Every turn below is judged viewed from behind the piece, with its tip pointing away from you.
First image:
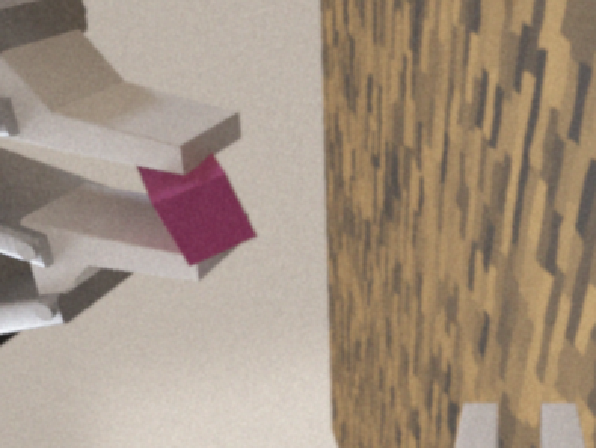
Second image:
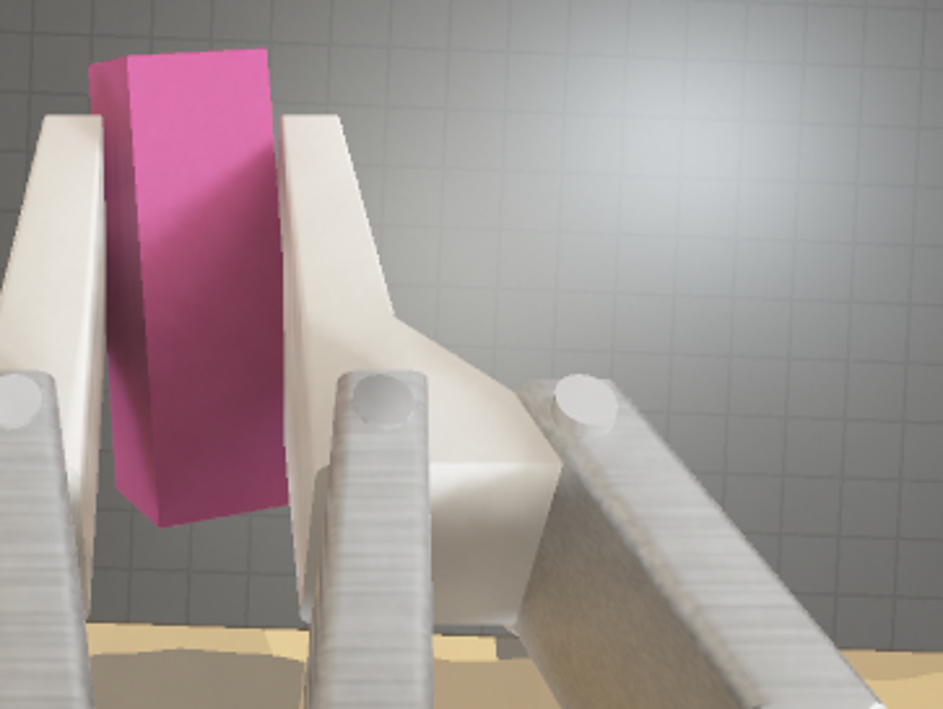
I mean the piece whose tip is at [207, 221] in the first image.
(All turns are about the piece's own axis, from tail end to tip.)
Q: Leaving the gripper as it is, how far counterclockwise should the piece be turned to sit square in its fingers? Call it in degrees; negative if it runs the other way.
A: 19
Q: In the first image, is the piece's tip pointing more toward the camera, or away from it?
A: toward
